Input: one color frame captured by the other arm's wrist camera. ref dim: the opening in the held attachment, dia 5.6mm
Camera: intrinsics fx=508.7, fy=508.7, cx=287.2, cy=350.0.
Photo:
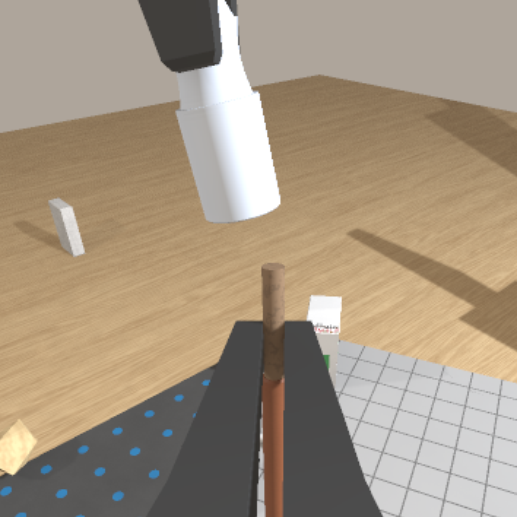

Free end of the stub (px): [273, 266]
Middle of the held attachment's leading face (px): [243, 210]
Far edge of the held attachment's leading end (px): [243, 200]
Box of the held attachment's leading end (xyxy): [206, 198, 280, 224]
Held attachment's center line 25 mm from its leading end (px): [213, 85]
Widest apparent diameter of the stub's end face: 23 px
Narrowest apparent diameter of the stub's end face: 7 px
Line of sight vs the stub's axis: 72°
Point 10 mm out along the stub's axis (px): [272, 222]
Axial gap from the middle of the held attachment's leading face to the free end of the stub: 12 mm
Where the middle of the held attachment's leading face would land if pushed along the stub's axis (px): [245, 262]
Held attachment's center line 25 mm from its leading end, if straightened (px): [238, 82]
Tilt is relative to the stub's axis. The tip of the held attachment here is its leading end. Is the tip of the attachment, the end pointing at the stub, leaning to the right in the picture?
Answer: Yes
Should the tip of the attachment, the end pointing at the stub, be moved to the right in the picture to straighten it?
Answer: No
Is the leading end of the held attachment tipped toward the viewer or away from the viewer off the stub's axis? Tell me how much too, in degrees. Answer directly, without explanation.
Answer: Away, 3°
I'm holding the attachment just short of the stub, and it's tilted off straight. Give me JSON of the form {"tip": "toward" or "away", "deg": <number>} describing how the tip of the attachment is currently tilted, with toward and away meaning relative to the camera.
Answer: {"tip": "away", "deg": 3}
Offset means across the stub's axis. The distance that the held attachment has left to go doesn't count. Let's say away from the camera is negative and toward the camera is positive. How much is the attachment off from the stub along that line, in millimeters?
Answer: -3 mm
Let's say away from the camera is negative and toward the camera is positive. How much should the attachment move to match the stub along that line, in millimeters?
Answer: +3 mm
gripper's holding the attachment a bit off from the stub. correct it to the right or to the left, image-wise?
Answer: to the right
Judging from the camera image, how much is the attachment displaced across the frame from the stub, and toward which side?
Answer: 6 mm toward the left
